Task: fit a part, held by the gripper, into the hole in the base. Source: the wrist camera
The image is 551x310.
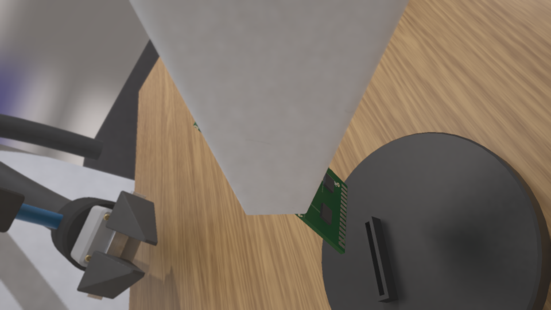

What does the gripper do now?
Swing the part's tail end 20° toward the bottom of the picture, pivoting on its tip. Move the part 11.2 mm toward the bottom of the picture and 6.4 mm away from the viewer. Then push it straight in.
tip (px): (344, 218)
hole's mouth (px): (374, 256)
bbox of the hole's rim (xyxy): [364, 221, 384, 296]
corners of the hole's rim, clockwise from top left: (364, 223), (369, 221), (384, 294), (379, 296)
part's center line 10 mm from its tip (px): (328, 203)
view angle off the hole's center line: 39°
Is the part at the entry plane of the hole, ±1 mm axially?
no
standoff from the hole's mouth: 28.5 mm
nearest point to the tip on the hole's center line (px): (325, 244)
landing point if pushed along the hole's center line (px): (392, 233)
